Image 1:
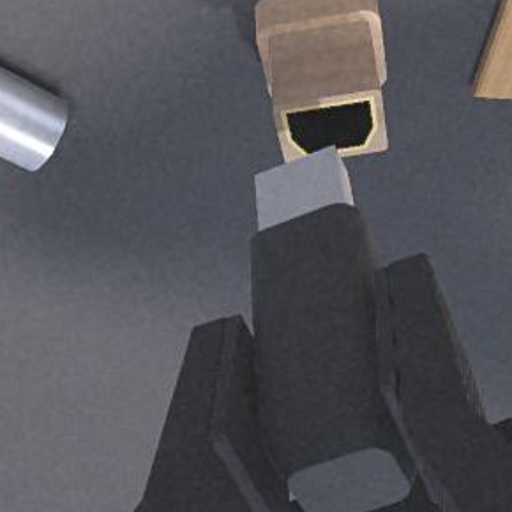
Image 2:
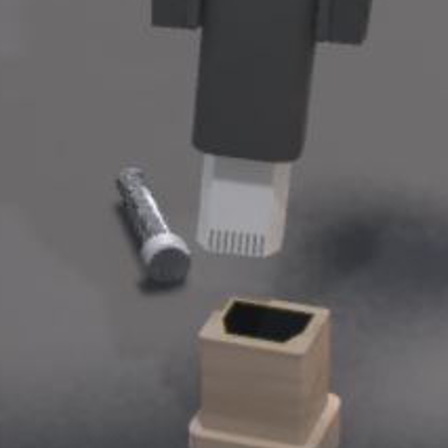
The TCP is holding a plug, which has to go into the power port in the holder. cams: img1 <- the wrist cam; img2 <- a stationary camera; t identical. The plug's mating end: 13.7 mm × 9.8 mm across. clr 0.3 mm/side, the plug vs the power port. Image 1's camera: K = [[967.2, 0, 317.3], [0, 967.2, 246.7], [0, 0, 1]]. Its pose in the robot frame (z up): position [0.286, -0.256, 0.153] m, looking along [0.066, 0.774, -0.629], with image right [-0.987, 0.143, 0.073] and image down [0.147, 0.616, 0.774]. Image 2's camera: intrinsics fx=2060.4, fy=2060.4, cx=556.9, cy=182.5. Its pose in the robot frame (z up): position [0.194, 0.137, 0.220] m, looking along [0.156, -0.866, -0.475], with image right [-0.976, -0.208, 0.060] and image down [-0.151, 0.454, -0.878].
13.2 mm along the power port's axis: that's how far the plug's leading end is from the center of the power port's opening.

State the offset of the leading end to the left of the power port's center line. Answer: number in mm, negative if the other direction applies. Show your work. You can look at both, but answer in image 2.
Leading end at [238, 244], power port at [264, 322]
Gap along the axis ≈ 13.2 mm
Pushed straight in, it lands at [239, 311]
Its miss has a component of 24.7 px to the left
Scale that way ≈ 6.04 px/mm
Offset = 24.7 / 6.04 = 4.1 mm
=> 4.1

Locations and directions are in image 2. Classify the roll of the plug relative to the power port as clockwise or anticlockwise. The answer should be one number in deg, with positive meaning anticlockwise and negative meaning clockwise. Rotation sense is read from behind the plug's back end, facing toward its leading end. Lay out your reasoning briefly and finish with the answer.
Across its leading end, its midline runs from [197, 239] to [280, 249]
Matched to the power port, that would run from [199, 236] to [278, 252]
So it's rolled about 13° anticlockwise
=> 13

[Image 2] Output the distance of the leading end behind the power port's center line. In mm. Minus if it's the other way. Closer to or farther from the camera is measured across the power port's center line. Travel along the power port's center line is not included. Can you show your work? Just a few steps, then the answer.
Image 2: leading end at [238, 244], power port at [264, 322]
Image 1: leading end at [305, 181], power port at [331, 128]
Let g be the gap along the axis, d the offset away from image 2's camera, and s the offset to the right in image 2
s ≈ -4.1 mm
In image 2 it looks 13.0 mm out along the axis: 0.84 g + 0.54 d = 13.0
In image 1 it looks 7.9 mm out along the axis: 0.7 g - 0.66 d - 0.28 s = 7.9
Solving: g = 13.1 mm, d = 3.7 mm
=> 3.7

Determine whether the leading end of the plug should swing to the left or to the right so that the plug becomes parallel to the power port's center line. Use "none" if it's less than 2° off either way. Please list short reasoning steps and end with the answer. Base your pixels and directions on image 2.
Leading end at [238, 244]
30 mm back along its center line: [256, 71]
If it were straight, that would be at [236, 80]
The difference has a component of 20.0 px to the right
At about 6.35 px/mm, that's 20.0 / 6.35 = 3.1 mm
Its back end leans asin(3.1 / 30) = 6° that way, so its leading end points to the left
=> right

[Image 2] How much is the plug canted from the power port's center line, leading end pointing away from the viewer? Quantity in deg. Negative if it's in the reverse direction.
-9

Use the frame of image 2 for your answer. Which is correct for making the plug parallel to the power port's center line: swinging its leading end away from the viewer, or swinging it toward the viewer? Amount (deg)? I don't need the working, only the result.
away, 9°
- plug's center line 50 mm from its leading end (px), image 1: [340, 424]
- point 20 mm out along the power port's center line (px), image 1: [341, 216]
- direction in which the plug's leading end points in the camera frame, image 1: [-0.09, -0.65, 0.76]
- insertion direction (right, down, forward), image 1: [-0.07, -0.77, 0.63]
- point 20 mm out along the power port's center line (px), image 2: [263, 218]
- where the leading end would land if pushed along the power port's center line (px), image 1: [300, 125]

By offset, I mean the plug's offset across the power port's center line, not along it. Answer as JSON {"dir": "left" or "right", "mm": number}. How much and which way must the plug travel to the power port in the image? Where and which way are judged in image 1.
{"dir": "right", "mm": 5.2}

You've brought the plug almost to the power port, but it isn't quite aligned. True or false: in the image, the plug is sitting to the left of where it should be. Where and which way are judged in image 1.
True
